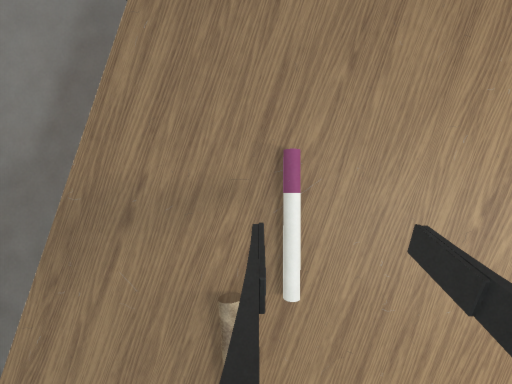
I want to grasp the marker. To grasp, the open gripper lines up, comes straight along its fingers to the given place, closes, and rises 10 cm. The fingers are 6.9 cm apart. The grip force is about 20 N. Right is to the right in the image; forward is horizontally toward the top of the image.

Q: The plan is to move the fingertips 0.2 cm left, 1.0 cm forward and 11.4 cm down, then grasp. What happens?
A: It's held firmly, and lifts cleanly.

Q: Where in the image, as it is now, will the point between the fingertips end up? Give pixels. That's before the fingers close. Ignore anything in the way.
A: (294, 200)

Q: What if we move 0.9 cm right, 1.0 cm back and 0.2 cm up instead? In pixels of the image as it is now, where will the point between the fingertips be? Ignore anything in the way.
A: (357, 259)

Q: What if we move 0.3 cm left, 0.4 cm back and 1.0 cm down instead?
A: (325, 241)
